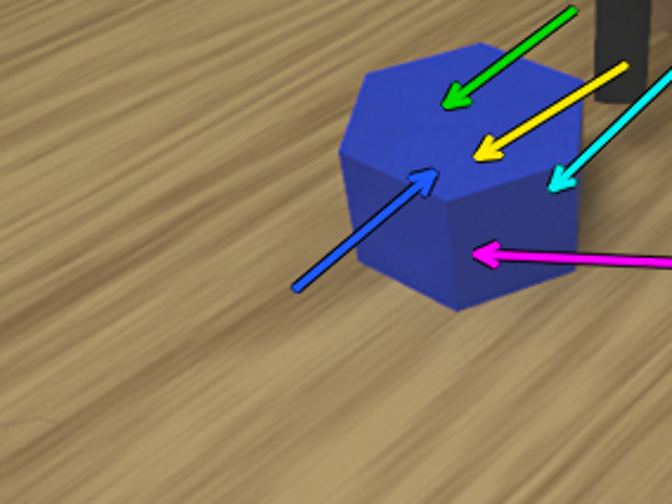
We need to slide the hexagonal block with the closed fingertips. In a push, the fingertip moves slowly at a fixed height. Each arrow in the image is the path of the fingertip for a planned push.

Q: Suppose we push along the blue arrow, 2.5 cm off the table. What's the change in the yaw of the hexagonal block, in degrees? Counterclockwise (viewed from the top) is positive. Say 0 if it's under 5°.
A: 0
